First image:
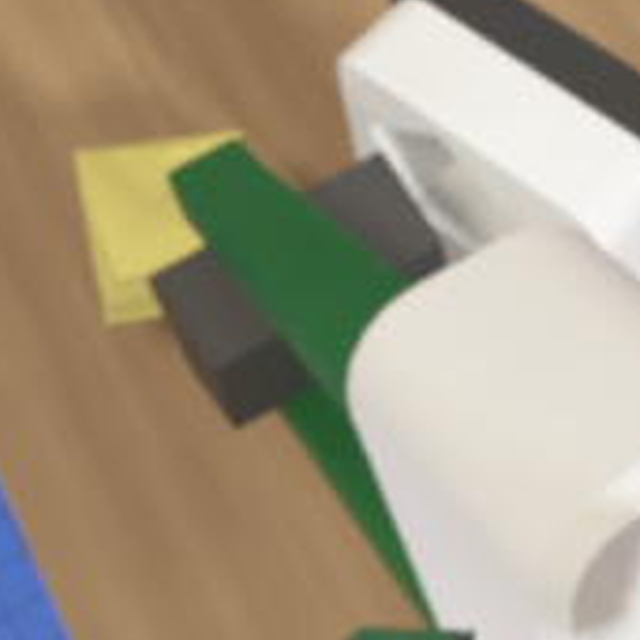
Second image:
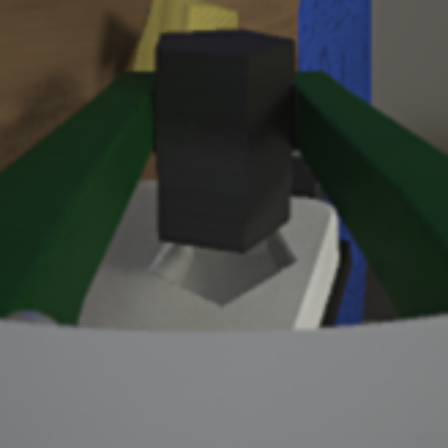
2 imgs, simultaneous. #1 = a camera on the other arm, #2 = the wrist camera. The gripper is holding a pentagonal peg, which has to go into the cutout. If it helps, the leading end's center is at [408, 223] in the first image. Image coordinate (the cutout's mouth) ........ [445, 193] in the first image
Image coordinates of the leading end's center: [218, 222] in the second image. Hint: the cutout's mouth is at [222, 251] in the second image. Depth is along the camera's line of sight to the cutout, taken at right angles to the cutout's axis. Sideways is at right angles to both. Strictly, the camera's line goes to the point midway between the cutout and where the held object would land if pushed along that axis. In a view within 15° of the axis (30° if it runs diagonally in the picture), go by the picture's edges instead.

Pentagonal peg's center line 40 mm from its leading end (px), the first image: [205, 335]
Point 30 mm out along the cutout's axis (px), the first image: [328, 312]
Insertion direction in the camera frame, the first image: [0.63, -0.66, 0.42]
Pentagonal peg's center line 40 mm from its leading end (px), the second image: [219, 56]
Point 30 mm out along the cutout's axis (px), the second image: [205, 152]
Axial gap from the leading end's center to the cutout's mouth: 8.4 mm
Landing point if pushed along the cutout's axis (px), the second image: [223, 247]
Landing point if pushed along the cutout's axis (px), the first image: [440, 191]
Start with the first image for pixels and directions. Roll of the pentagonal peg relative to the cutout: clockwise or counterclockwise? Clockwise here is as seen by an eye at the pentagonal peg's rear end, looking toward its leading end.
Counterclockwise
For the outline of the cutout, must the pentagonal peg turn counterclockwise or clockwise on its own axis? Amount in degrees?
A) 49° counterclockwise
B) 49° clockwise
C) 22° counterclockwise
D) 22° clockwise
D
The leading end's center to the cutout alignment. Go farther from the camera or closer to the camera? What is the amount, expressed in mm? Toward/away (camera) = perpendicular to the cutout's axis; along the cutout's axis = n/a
Closer, 1.0 mm
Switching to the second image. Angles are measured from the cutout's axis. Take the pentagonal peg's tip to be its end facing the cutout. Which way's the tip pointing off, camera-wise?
Toward the camera.
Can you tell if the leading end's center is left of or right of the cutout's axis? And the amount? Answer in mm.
Right, 0.2 mm
